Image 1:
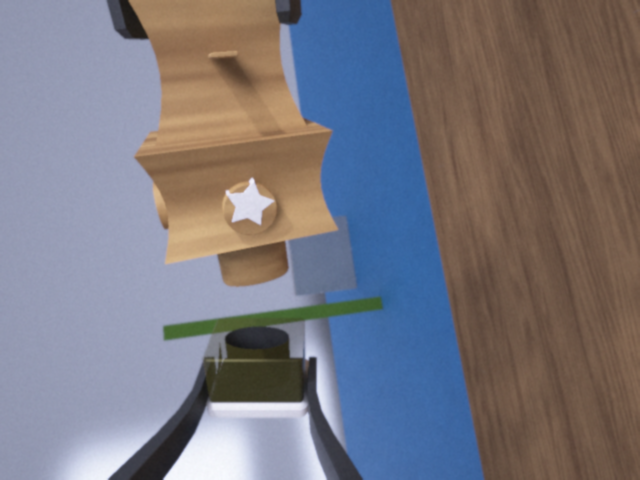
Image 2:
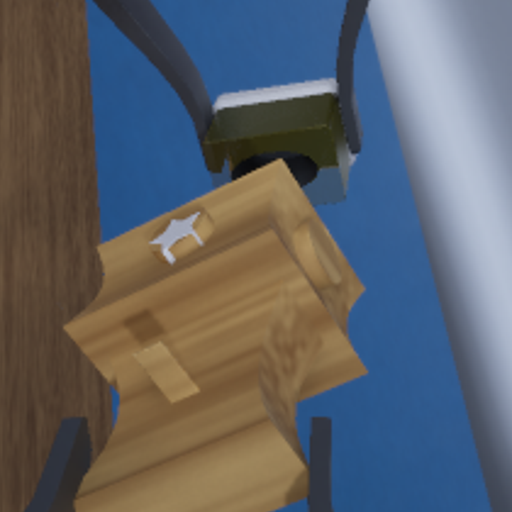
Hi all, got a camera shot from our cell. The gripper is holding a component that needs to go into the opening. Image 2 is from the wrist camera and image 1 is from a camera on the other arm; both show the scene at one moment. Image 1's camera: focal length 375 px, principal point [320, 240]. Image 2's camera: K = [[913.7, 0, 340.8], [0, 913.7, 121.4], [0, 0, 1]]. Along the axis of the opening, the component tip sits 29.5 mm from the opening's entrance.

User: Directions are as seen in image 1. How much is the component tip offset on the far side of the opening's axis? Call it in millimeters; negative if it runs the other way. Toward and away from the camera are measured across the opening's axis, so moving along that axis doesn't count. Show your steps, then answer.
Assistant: Image 1: tip at [256, 276], opening at [257, 337]
Image 2: tip at [241, 219], opening at [274, 173]
Let g be the gap along the axis, d the offset away from image 1's camera, and s the offset to the right in image 1
s ≈ 1.8 mm
In image 1 it looks 19.4 mm out along the axis: 0.77 g + 0.64 d - 0.01 s = 19.4
In image 2 it looks -4.6 mm across the axis (right is positive): 0.61 d - 0.79 s = -4.6
Solving: g = 29.5 mm, d = -5.2 mm
Answer: -5.2

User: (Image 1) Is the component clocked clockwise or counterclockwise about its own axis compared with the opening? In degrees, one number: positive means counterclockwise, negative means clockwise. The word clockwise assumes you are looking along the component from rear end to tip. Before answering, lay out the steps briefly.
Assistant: Across its tip, its midline runs from [225, 283] to [286, 269]
Matched to the opening, that would run from [226, 278] to [287, 274]
So it's rolled about 17° counterclockwise
Answer: 17

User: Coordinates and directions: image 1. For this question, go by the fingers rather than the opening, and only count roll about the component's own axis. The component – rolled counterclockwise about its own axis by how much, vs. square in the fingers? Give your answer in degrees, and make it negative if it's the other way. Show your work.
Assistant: Across its tip, its midline runs from [225, 283] to [286, 269]
Square in the fingers, that would run from [228, 275] to [286, 277]
So it's rolled about 28° counterclockwise
Answer: 28

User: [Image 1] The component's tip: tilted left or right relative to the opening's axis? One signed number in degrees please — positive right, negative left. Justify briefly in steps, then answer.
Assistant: Tip at [256, 276]
50 mm back along its center line: [229, 118]
If it were straight, that would be at [243, 118]
The difference has a component of 13.7 px left
At about 3.76 px/mm, that's 13.7 / 3.76 = 3.6 mm
Its rear end leans asin(3.6 / 50) = 4° that way, so its tip points right
Answer: 4
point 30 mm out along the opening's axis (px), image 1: [250, 267]
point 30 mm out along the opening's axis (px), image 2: [257, 236]
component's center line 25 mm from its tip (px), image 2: [230, 282]
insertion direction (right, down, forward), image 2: [0.07, -0.45, 0.89]
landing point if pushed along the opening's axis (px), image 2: [260, 159]
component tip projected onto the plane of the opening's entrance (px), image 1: [262, 346]

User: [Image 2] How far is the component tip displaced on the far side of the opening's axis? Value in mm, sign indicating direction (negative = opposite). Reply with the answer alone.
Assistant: -2.9

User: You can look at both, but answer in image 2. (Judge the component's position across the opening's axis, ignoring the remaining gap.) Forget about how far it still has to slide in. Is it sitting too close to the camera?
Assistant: Yes
